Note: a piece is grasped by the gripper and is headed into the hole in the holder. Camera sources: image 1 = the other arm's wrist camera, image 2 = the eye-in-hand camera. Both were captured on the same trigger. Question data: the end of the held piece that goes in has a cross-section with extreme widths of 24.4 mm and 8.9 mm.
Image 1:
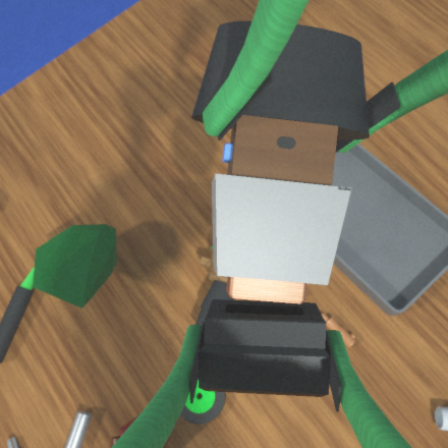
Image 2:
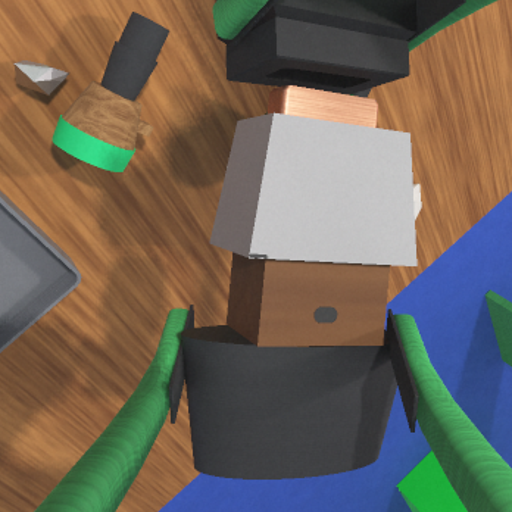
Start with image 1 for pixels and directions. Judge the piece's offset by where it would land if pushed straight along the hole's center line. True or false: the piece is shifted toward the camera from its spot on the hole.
True
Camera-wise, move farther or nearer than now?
Farther
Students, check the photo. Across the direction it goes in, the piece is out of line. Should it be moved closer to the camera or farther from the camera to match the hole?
Farther
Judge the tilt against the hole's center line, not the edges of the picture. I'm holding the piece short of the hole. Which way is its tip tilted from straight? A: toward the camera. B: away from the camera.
A
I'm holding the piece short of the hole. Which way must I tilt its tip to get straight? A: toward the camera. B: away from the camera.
B
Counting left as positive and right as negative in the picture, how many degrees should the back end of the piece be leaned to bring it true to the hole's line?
4°
